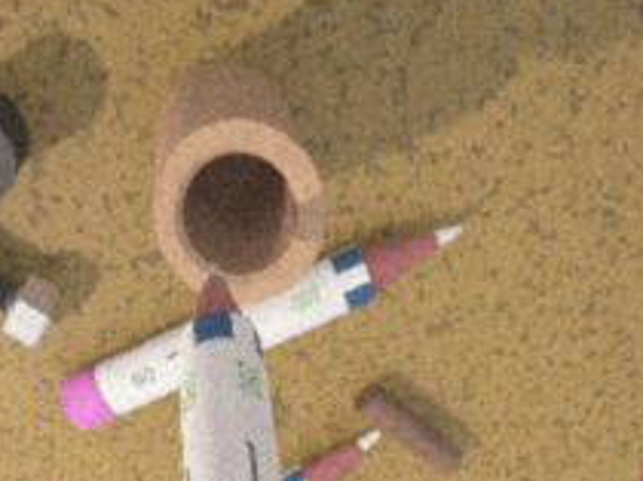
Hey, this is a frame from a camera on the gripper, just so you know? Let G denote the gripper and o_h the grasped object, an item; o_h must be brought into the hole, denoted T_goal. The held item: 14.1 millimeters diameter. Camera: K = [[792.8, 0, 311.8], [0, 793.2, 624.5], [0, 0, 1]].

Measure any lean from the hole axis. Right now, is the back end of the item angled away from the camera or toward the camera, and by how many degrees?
Away from the camera, 9 degrees

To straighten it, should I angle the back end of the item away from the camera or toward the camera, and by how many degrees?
Toward the camera, 9 degrees

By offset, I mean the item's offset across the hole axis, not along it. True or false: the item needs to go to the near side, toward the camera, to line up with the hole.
True

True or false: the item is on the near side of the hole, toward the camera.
False
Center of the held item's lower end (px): (213, 266)
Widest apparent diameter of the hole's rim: 124 px
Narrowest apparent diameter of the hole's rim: 115 px
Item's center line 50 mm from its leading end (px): (229, 442)
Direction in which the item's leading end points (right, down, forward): [-0.12, -0.80, 0.58]
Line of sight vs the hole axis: 18°
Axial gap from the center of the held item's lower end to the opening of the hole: 5.7 mm
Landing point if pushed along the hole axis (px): (211, 255)
